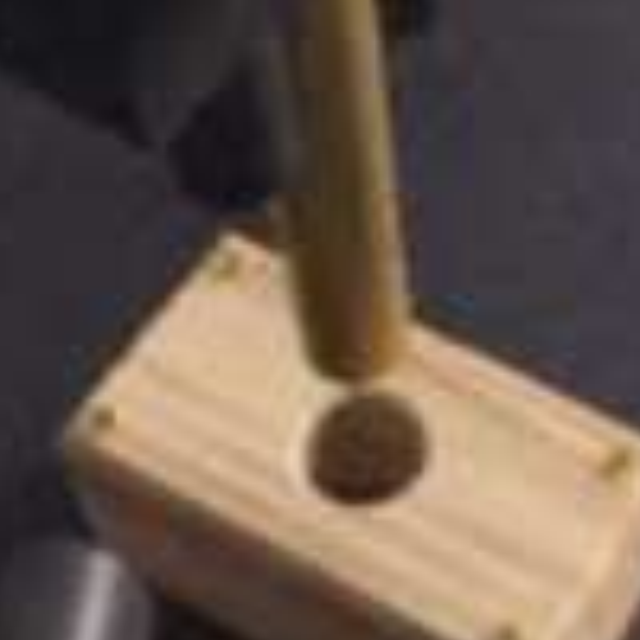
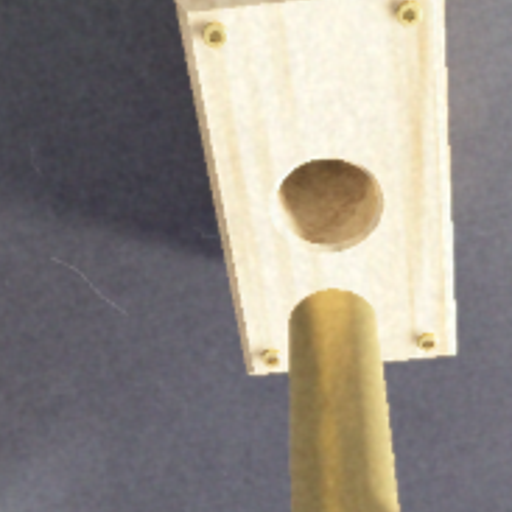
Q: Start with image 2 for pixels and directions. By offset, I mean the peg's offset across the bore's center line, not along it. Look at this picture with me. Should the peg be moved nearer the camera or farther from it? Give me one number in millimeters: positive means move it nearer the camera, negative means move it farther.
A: +2.2 mm
